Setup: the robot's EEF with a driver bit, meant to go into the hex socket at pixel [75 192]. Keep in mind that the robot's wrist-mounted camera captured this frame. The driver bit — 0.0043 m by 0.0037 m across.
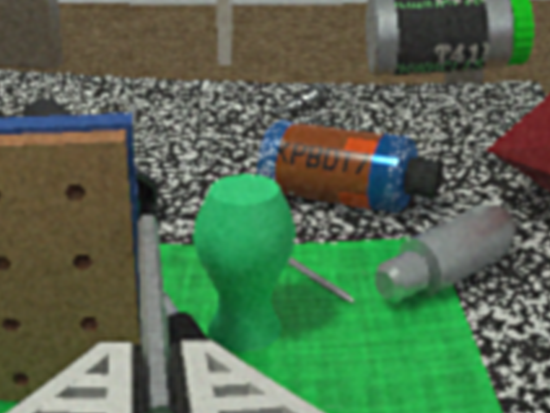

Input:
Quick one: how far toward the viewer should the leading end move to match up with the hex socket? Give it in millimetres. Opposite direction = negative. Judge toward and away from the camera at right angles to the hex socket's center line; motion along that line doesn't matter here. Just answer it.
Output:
5.0
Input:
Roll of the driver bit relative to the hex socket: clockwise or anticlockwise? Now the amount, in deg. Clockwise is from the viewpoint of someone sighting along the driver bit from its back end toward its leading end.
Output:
Unclear from this view: somewhere between 34° clockwise and 1° anticlockwise. I'd look again from closer, or from another side.
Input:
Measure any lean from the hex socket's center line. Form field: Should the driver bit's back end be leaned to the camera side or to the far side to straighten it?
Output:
The back end should be leaned 5° to the far side.
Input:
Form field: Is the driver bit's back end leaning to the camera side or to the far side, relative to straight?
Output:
The back end leans 5° to the camera side.
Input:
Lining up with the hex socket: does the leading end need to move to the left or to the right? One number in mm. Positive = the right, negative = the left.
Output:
-16.1
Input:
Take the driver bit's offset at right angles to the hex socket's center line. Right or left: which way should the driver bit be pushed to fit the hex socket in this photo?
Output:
It should be pushed to the left.
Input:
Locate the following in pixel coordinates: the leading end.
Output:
(147, 222)
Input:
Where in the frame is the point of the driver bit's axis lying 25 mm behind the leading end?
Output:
(151, 275)
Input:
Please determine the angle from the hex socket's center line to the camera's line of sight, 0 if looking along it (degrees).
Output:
27
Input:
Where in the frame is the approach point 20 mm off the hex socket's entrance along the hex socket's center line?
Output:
(67, 237)
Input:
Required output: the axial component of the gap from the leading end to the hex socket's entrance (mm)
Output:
2.7
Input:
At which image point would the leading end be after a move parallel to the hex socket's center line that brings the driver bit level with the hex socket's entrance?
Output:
(147, 216)
